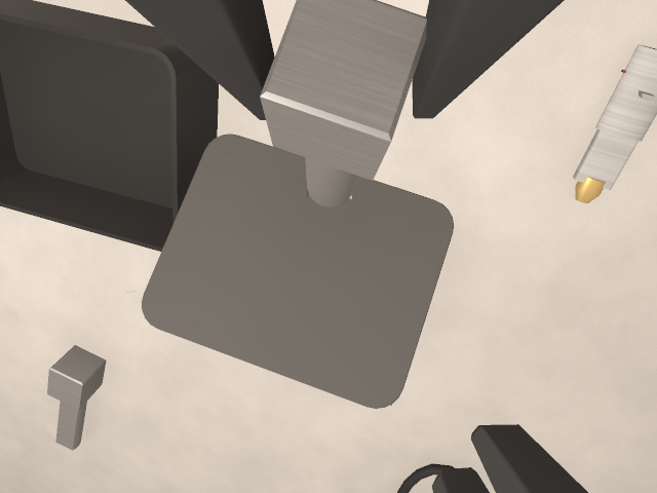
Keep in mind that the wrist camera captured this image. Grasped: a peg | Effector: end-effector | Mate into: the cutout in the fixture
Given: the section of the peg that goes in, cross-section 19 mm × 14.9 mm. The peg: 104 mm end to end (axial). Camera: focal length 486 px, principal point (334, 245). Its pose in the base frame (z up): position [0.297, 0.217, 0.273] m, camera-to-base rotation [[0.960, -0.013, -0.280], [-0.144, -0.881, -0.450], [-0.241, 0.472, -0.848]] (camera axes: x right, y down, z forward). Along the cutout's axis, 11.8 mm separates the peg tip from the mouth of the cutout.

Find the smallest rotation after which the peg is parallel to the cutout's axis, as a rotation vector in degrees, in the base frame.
[-4, -2, 3]
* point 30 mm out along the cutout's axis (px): (326, 173)
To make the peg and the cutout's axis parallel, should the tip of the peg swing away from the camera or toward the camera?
toward
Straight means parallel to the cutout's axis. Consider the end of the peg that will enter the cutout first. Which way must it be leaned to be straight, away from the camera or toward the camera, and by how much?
Toward the camera, 5°
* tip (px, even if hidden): (330, 184)
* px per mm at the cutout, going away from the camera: 2.2
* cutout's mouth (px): (329, 197)
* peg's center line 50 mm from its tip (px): (335, 145)
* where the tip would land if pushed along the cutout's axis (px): (331, 193)
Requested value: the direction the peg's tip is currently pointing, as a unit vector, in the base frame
[-0.32, -0.55, -0.78]
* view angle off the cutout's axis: 17°
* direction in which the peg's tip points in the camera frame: [-0.04, 0.12, 0.99]
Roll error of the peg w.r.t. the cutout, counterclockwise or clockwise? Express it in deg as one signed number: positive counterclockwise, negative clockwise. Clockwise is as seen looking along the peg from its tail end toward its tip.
1
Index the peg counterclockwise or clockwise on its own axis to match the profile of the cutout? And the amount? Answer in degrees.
clockwise, 1°
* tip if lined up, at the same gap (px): (328, 188)
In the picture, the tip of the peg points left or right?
left
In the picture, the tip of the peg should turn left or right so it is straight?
right
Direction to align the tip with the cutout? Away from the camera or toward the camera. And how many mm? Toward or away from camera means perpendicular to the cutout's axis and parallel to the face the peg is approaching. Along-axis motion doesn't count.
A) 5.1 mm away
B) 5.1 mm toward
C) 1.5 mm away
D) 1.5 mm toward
D
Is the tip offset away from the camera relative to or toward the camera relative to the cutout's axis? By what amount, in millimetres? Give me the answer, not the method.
away, 1.5 mm
